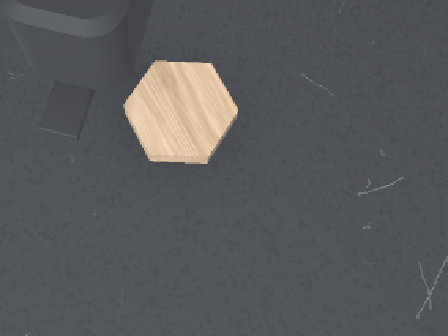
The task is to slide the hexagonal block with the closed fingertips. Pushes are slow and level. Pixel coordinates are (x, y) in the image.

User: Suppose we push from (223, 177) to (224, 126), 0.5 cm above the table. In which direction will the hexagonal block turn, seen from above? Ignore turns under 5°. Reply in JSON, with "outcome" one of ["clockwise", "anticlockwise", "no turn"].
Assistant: {"outcome": "anticlockwise"}
